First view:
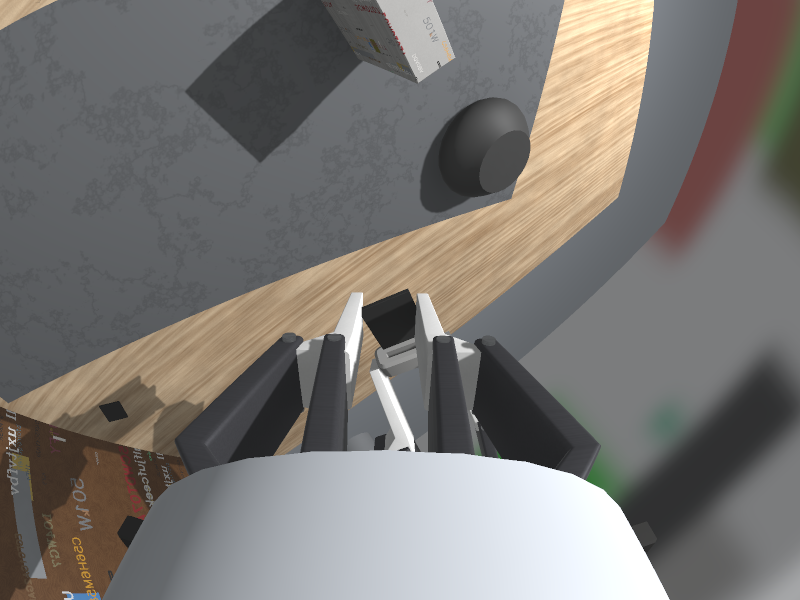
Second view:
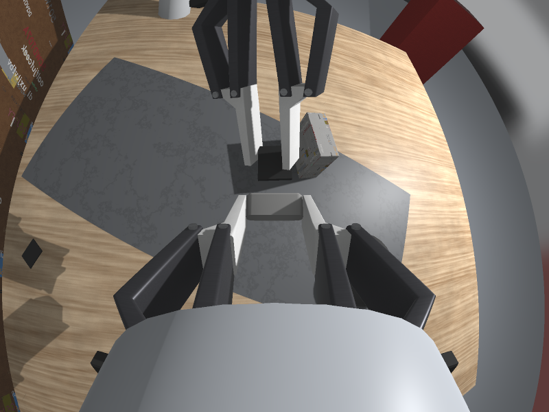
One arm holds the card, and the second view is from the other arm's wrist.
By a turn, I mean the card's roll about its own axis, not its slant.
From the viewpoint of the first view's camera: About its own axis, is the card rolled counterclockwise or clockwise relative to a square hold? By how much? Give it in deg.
13° counterclockwise
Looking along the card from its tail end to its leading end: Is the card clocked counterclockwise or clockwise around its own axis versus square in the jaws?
Counterclockwise
